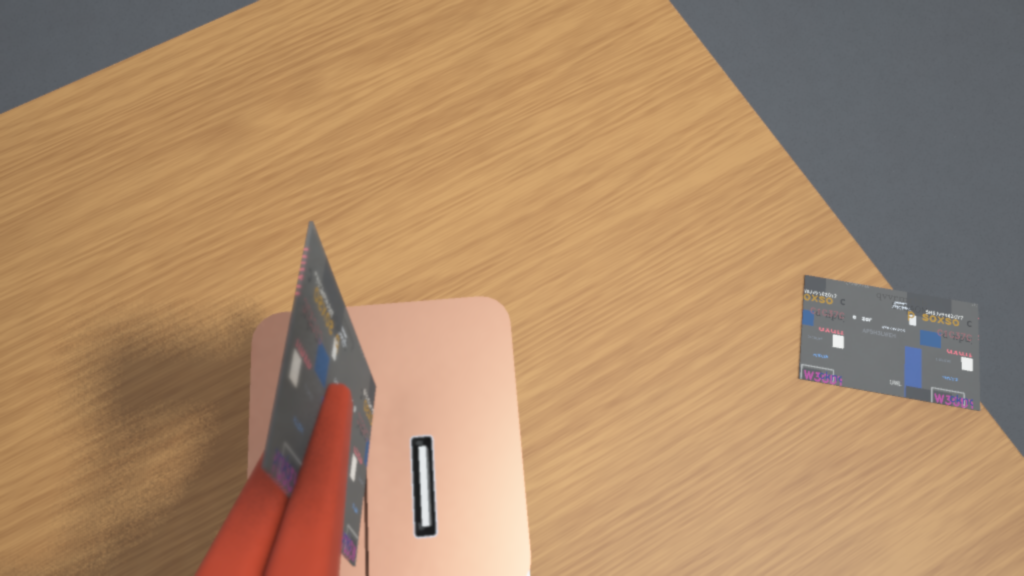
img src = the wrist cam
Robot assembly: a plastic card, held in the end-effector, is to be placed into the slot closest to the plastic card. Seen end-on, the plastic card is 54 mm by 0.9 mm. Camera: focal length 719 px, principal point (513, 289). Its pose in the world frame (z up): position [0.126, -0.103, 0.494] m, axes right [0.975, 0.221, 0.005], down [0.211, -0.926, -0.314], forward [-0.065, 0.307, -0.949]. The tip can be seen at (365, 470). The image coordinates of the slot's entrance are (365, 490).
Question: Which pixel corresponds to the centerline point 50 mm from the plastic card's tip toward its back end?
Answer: (329, 404)
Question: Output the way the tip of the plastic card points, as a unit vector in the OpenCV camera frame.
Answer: [0.00, 0.53, 0.85]
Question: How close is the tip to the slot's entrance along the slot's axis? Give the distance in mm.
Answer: Can't tell exactly from nearly end-on: roughly 2 to 27 mm. A look from the side would settle it.
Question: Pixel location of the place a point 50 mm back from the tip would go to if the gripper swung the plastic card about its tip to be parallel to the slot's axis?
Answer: (324, 454)
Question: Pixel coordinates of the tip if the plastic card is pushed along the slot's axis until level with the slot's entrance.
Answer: (375, 474)
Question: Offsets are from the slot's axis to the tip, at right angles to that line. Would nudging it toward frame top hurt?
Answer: Yes
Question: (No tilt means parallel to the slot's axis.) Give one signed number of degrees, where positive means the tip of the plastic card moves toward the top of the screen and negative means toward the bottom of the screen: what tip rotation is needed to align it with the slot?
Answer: 13.6
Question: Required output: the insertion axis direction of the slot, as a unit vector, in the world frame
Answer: [0.00, 0.00, -1.00]
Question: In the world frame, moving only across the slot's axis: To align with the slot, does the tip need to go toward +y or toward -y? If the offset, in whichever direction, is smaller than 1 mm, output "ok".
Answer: -y
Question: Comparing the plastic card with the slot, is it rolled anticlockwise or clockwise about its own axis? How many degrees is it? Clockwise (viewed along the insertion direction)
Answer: Clockwise, 5.2°
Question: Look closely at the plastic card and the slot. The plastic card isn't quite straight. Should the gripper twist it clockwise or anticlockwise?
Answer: anticlockwise
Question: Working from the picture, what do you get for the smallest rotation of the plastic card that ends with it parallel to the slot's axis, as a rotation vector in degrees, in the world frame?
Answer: [13, 3, 0]
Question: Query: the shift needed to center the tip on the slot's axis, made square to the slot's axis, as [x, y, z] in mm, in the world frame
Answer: [-1.8, -5.4, 0.0]
